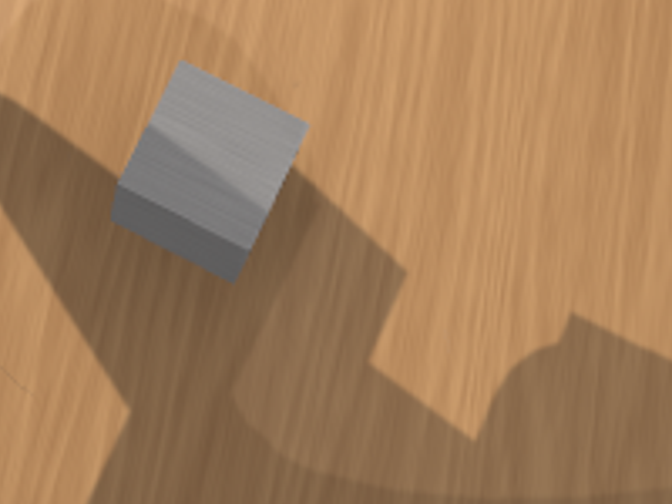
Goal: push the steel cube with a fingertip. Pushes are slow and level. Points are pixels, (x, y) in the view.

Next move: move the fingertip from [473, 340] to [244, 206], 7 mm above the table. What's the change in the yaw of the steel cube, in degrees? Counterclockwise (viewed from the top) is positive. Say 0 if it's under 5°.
0
